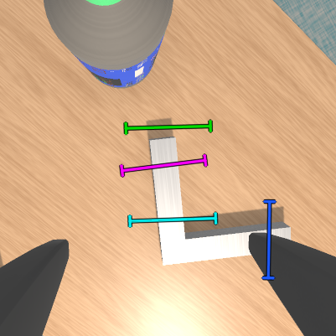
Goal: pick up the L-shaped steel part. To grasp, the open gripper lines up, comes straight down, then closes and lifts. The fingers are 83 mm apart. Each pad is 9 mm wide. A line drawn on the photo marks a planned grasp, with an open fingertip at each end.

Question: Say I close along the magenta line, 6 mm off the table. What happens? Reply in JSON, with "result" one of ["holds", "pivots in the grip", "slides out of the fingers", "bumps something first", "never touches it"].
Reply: {"result": "pivots in the grip"}
